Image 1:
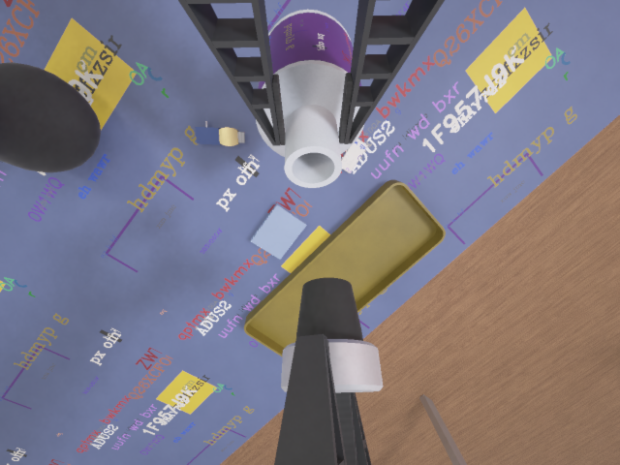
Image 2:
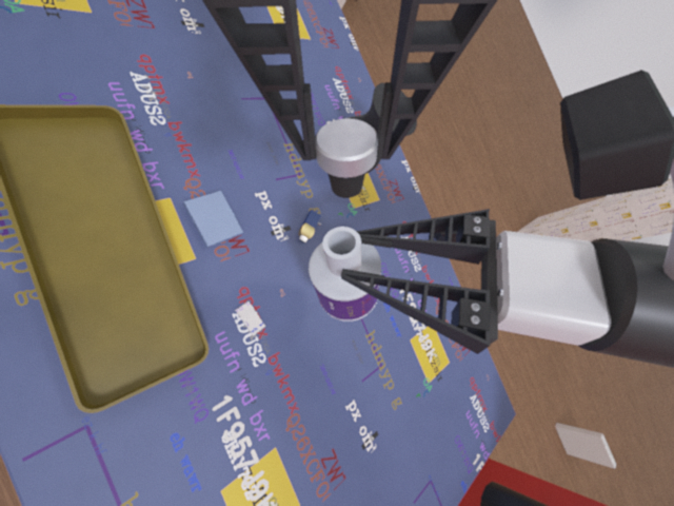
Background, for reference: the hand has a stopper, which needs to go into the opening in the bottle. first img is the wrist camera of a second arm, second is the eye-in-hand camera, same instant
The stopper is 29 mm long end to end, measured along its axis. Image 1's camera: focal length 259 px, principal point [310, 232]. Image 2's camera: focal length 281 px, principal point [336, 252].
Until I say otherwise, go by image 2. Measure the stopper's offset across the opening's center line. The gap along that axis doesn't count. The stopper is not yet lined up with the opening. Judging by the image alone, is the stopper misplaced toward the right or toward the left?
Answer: Toward the right

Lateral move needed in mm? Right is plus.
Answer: -6.4 mm

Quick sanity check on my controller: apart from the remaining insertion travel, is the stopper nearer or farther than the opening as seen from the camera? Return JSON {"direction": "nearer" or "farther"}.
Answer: {"direction": "nearer"}

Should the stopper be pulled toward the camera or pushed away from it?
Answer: pushed

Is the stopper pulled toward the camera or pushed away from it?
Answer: pulled

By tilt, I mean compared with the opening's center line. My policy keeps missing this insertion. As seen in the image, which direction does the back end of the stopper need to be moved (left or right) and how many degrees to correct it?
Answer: Left, 3 degrees

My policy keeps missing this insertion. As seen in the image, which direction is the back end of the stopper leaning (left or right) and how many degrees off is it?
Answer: Right, 3 degrees

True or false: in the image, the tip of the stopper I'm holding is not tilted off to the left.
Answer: False
